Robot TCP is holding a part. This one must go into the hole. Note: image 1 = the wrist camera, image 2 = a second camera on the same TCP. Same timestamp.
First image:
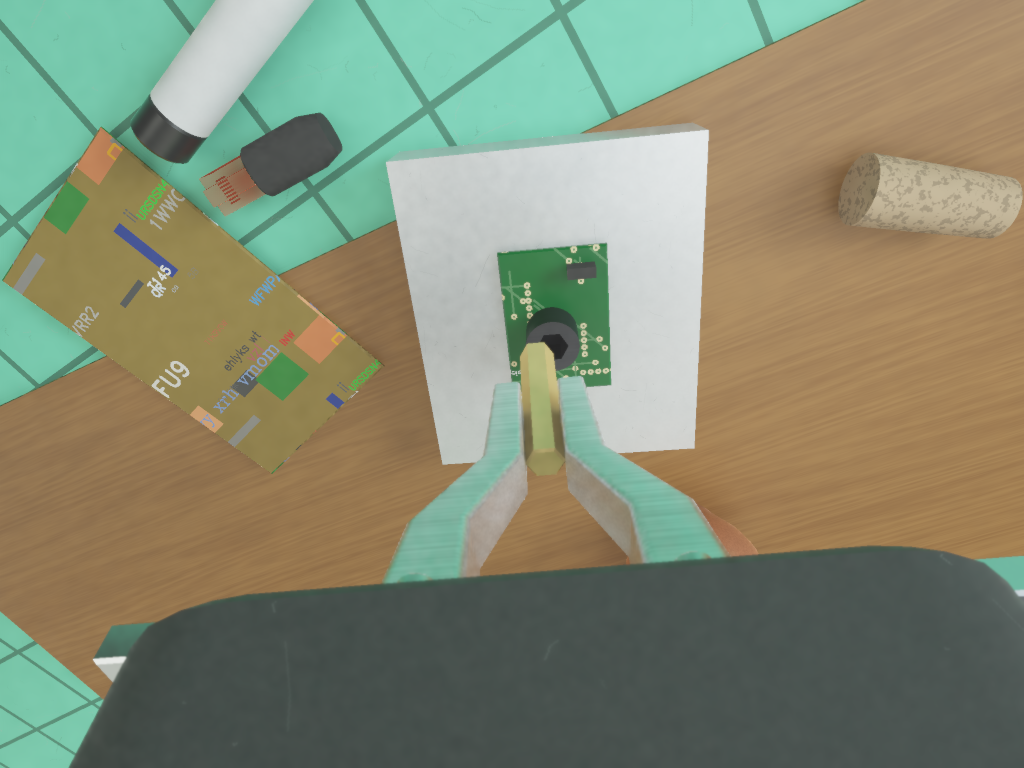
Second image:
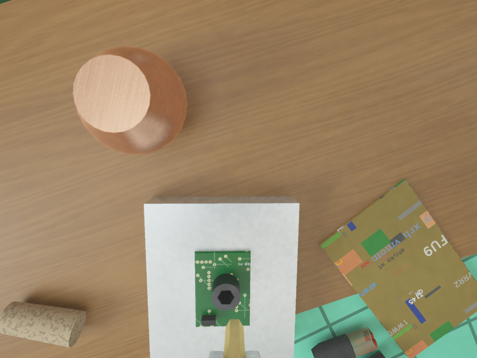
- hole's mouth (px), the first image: (552, 347)
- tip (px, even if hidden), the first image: (536, 354)
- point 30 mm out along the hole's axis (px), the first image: (555, 401)
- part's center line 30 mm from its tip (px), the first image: (543, 432)
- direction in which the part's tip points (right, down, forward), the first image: [-0.02, -0.59, 0.81]
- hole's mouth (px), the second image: (225, 297)
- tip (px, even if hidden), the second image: (234, 326)
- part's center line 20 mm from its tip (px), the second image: (234, 353)
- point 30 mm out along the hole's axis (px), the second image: (225, 338)
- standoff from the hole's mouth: 15.2 mm
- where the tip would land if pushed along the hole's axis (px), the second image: (233, 307)
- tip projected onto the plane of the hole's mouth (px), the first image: (536, 329)
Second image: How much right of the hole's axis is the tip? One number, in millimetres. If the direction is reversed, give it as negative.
3.9
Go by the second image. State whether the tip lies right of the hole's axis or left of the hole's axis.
right
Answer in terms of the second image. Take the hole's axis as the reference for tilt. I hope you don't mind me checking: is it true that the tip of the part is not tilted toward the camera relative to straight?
Yes
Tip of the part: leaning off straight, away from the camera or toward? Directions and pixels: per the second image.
Away
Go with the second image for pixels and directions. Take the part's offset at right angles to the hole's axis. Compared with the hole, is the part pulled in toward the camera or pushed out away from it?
Pushed out
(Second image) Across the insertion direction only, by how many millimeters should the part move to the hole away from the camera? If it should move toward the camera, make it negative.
-5.6 mm
